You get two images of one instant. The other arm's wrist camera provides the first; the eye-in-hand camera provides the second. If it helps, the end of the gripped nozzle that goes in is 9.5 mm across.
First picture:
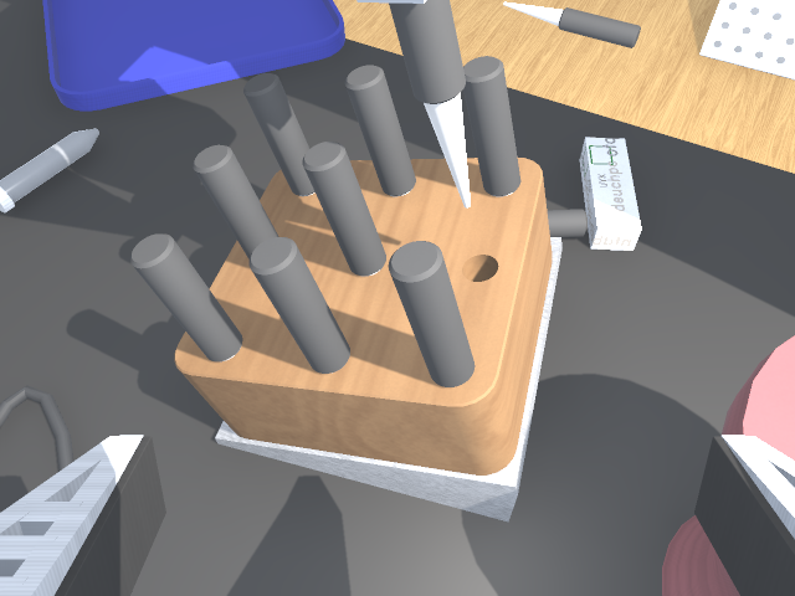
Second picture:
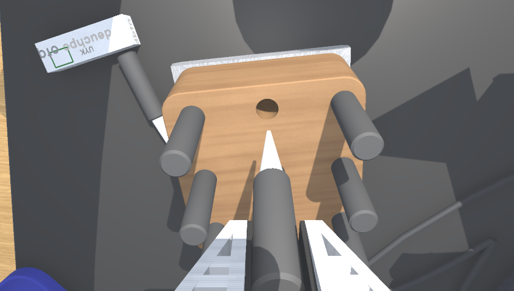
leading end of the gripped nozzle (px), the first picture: (467, 205)
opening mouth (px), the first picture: (480, 268)
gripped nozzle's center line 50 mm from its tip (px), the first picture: (428, 40)
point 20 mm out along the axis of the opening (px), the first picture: (468, 221)
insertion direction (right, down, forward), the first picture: [0.25, 0.63, 0.73]
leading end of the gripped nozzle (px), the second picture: (268, 132)
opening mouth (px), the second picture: (267, 109)
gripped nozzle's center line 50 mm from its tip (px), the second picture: (273, 205)
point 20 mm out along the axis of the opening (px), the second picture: (268, 127)
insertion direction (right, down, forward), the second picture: [0.00, -0.49, 0.87]
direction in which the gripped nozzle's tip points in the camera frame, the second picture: [0.00, -0.49, 0.87]
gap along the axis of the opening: 26.3 mm
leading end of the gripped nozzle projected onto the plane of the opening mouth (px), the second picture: (267, 107)
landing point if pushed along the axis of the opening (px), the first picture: (482, 268)
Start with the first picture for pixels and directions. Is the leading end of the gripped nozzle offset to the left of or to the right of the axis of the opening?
right
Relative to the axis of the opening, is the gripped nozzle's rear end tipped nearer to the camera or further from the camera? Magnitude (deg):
0°
